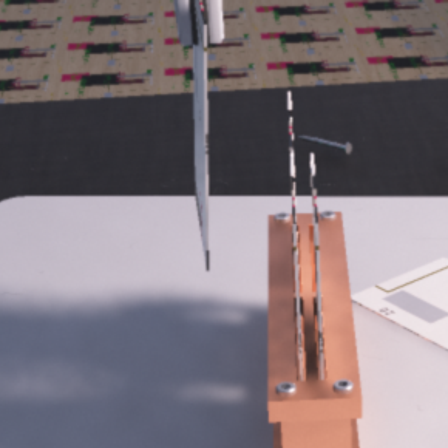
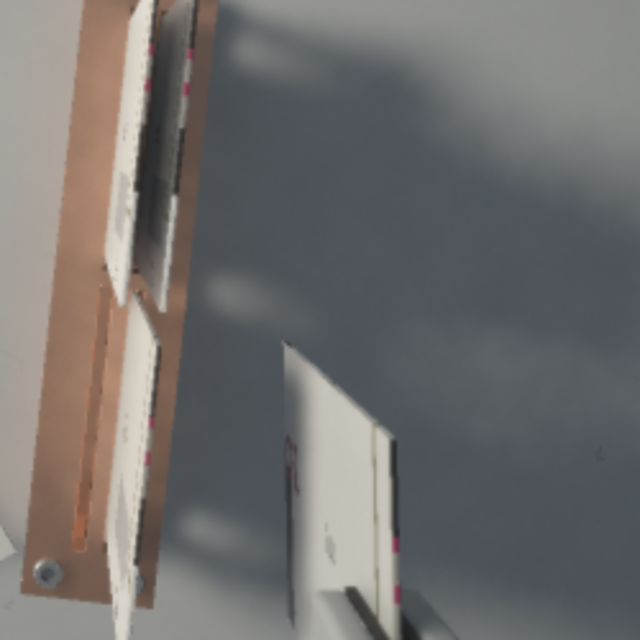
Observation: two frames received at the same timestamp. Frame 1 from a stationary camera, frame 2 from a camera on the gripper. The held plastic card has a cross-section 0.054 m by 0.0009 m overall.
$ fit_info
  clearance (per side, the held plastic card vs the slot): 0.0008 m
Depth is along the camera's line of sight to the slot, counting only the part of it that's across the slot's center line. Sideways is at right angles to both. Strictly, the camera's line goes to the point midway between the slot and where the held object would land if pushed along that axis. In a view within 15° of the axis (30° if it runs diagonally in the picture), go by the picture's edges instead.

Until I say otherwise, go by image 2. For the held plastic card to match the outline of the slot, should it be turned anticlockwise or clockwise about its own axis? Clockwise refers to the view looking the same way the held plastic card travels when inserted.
Clockwise
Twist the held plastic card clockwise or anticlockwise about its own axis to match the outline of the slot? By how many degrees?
6.3° clockwise
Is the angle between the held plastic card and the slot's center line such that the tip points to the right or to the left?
Right
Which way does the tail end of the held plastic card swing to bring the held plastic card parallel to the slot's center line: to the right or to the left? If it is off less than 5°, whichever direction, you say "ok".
ok
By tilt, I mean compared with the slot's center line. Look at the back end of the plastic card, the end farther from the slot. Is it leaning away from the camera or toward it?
Toward it
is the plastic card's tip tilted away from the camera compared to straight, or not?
yes
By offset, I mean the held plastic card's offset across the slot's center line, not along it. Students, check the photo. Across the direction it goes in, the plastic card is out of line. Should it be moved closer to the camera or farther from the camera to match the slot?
Closer
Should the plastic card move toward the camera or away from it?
toward
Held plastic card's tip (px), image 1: (202, 234)
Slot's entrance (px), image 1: (314, 256)
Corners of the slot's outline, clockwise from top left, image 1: (309, 224), (316, 224), (320, 291), (313, 291)
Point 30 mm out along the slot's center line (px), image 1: (311, 177)
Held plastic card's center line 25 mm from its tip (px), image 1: (201, 169)
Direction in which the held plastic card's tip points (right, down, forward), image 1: [-0.06, 0.79, 0.61]
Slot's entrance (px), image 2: (92, 418)
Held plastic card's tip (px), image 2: (287, 476)
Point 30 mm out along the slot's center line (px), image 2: (97, 465)
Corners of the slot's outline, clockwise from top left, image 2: (100, 287), (113, 288), (85, 550), (72, 549)
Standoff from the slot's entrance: 8.1 mm
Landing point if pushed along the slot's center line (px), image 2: (279, 463)
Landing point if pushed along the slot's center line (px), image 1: (203, 254)
